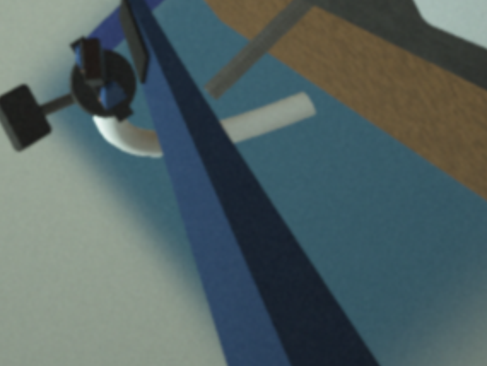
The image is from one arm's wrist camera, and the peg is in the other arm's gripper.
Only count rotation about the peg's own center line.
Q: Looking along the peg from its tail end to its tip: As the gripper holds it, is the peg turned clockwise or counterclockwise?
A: Counterclockwise
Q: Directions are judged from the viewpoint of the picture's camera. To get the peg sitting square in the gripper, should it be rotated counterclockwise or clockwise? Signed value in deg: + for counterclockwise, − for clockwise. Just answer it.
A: 28
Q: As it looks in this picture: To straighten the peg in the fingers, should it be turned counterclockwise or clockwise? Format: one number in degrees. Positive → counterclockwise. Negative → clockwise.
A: 28
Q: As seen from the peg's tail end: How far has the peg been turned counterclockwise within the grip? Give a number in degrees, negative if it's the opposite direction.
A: 28
